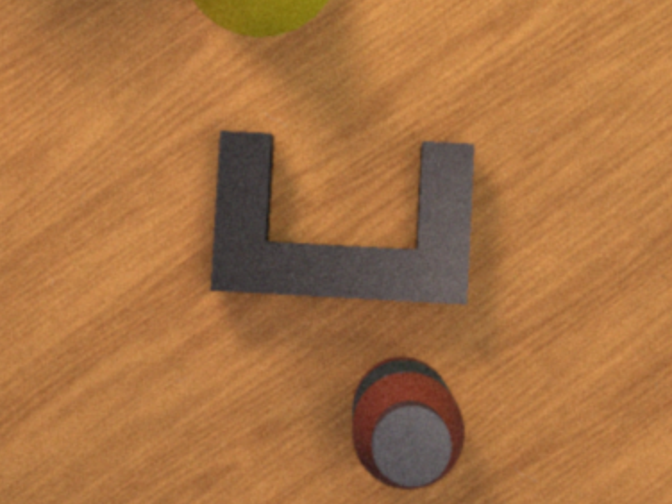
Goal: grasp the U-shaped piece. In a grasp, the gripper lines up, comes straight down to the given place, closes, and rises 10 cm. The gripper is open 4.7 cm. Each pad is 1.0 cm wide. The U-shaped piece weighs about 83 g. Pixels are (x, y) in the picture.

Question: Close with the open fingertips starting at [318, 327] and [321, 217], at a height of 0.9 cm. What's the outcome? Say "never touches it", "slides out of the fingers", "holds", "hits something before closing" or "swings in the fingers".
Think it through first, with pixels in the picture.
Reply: Way in: clear.
The fingers overlap it by 1.2 cm from their tips.
Width at the pads: 2.1 cm
Once gripped, the pads press on it head-on.
Weight: about 83 g
Center of mass: [342, 234], 1.8 cm horizontally from the middle of where it's gripped
The pads can hold that.
Answer: holds
